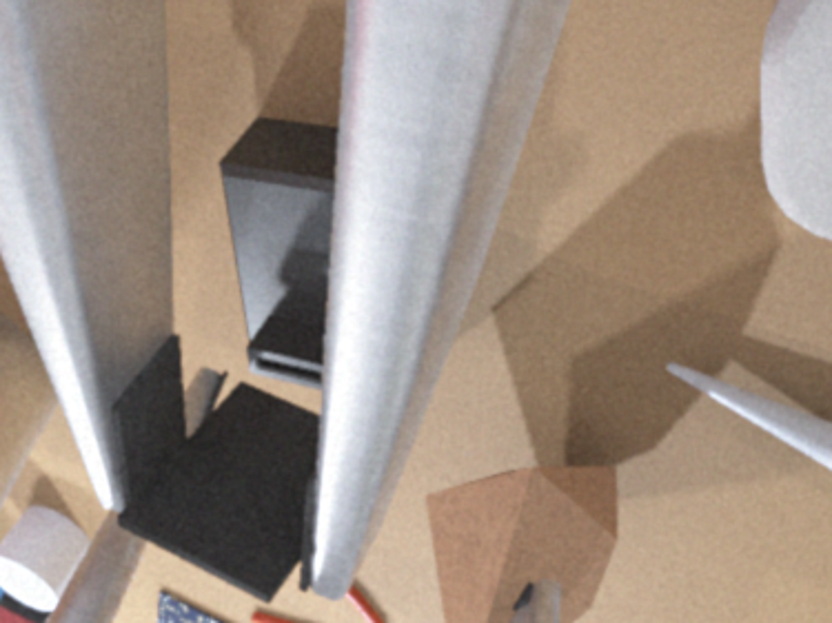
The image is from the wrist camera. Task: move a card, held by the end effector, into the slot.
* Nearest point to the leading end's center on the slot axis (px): (219,522)

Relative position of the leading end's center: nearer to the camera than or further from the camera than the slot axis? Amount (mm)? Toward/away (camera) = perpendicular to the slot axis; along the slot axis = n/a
Nearer, 43 mm

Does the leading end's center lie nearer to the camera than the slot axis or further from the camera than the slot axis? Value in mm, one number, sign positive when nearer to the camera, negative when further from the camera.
43
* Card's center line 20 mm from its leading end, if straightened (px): (250,512)

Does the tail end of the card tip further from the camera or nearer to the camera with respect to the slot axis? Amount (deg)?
Nearer, 2°
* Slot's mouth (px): (309,375)
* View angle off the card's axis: 50°
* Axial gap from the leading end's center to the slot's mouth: 42 mm
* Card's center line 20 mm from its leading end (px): (238,500)

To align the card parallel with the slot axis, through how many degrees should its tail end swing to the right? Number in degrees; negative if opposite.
7

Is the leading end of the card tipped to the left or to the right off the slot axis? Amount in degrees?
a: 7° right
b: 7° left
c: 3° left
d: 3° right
a
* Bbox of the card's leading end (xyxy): [241, 379, 382, 450]
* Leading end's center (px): (309,414)
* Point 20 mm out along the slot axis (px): (268,441)
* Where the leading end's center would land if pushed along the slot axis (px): (407,248)

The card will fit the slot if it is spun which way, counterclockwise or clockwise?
counterclockwise

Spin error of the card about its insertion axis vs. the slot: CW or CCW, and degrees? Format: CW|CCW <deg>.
CW 7
